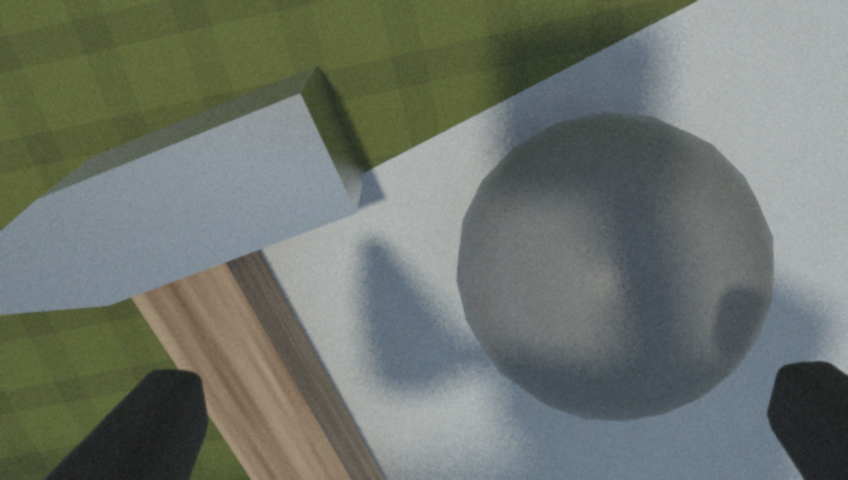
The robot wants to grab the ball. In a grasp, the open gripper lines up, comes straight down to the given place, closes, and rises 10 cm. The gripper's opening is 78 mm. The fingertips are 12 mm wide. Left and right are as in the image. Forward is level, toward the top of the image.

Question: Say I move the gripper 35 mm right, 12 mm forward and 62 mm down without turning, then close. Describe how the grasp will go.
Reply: It slips out as the fingers close.
